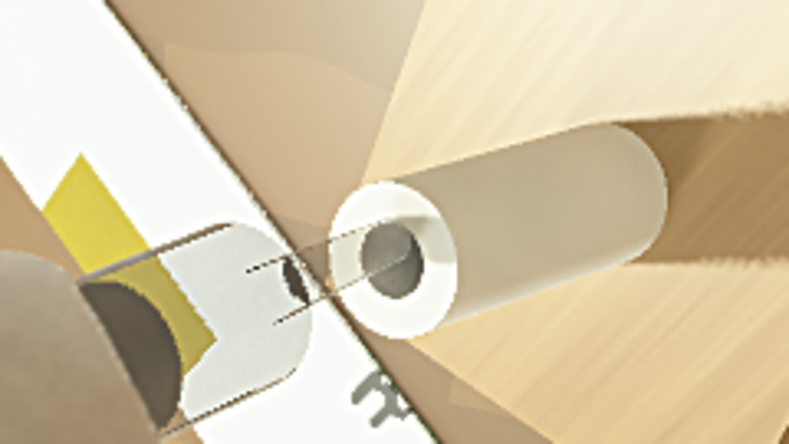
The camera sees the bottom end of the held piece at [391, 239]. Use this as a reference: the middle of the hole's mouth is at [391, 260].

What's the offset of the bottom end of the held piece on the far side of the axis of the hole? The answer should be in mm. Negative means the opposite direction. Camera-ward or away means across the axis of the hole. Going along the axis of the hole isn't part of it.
-1.2
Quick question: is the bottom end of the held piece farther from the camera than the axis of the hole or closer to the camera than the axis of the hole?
closer
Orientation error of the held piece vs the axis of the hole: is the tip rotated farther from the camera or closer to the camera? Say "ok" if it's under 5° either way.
ok
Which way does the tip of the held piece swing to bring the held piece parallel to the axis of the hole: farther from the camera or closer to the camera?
closer
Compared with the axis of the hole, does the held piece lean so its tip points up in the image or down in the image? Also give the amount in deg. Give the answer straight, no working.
up, 4°
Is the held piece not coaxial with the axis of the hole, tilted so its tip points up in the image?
yes
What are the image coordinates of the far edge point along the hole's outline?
[362, 269]
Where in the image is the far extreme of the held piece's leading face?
[373, 245]
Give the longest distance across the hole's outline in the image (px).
78 px
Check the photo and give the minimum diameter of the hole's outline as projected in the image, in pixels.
62 px
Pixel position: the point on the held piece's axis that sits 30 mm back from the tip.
[132, 353]
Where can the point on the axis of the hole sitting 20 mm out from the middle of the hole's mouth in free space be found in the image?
[208, 319]
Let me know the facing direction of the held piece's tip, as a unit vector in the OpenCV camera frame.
[0.69, -0.30, 0.65]
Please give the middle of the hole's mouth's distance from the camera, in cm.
16.4 cm
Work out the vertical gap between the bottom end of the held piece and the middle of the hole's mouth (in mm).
0.8 mm
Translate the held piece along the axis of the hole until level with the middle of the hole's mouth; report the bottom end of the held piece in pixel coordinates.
[398, 237]
